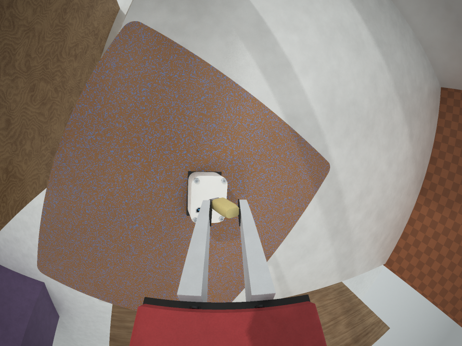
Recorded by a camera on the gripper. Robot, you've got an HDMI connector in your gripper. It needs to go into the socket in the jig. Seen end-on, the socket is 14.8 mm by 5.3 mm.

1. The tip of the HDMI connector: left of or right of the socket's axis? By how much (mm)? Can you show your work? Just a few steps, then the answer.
Tip at (213, 200), socket at (202, 209)
Gap along the axis ≈ 48.1 mm
Pushed straight in, it lands at (203, 188)
Its miss has a component of 2.0 px right
Scale that way ≈ 0.81 px/mm
Offset = 2.0 / 0.81 = 2.5 mm
Final answer: 2.5 mm right
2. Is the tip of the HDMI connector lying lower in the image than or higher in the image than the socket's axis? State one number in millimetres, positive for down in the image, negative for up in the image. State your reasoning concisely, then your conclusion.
Tip at (213, 200), socket at (202, 209)
Gap along the axis ≈ 48.1 mm
Pushed straight in, it lands at (203, 188)
Its miss has a component of 21.3 px up in the image
Scale that way ≈ 0.78 px/mm
Offset = 21.3 / 0.78 = 27.3 mm
Final answer: -27.3
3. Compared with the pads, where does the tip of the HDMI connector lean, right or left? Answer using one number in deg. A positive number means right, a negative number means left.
-31
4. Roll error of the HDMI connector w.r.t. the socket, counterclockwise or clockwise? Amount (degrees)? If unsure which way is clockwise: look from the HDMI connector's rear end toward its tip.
6° counterclockwise
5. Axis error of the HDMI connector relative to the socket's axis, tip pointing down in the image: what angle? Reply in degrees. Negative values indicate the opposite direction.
-3
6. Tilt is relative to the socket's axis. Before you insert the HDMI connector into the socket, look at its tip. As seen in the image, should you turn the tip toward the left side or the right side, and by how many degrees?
The right side, 13 degrees
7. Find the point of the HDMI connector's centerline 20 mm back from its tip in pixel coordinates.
(224, 207)
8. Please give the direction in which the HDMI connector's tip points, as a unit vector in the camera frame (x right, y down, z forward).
[-0.53, -0.18, 0.83]
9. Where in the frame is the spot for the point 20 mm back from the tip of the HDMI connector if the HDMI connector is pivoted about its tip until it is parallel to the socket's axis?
(219, 206)
